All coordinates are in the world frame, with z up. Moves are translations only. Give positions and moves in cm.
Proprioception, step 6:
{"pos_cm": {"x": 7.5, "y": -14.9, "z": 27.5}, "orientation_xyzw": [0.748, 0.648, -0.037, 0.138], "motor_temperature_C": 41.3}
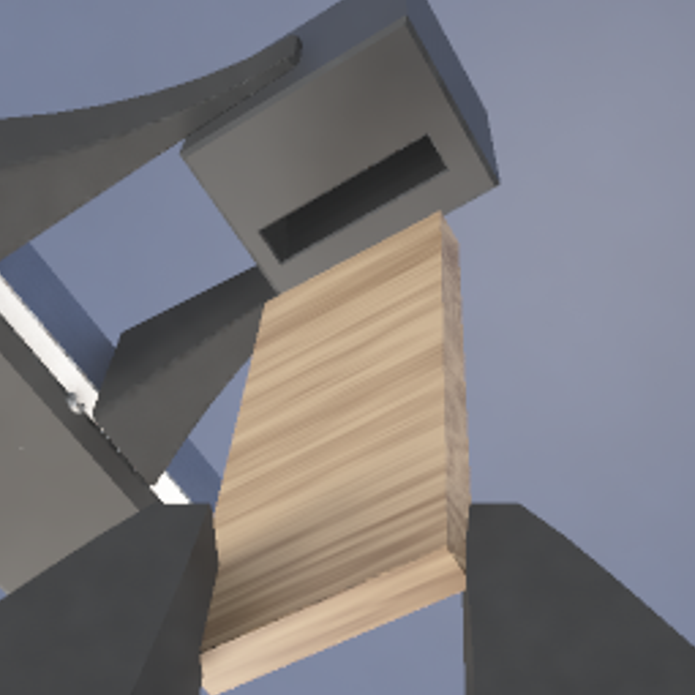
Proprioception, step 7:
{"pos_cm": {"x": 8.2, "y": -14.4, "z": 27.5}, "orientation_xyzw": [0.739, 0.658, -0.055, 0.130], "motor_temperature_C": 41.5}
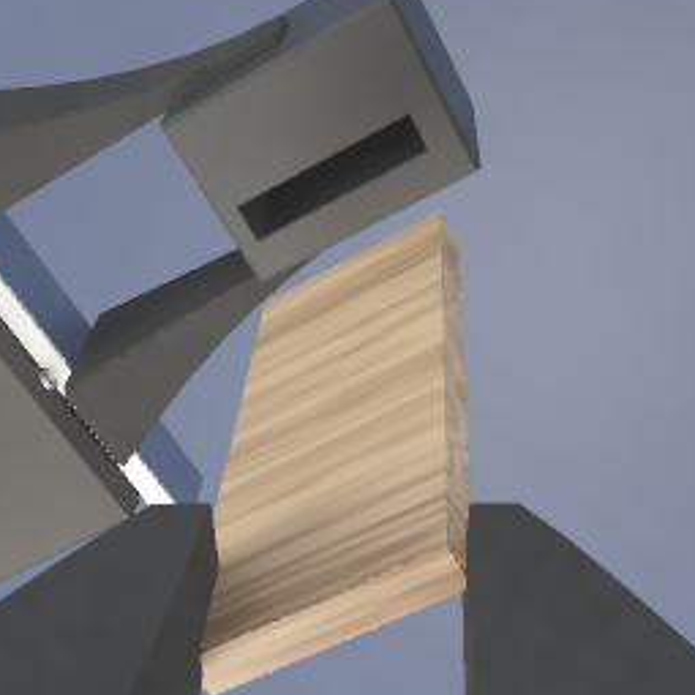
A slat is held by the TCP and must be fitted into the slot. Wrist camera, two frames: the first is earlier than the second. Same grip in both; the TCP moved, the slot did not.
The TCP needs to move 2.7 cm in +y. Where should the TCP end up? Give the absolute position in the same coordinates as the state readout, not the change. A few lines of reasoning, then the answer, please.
Now at {"x": 8.2, "y": -14.4, "z": 27.5}
Move by {"x": 0.0, "y": 2.7, "z": 0.0}
x: 8.2 + 0.0 = 8.2
y: -14.4 + 2.7 = -11.7
z: 27.5 + 0.0 = 27.5
So: {"x": 8.2, "y": -11.7, "z": 27.5}
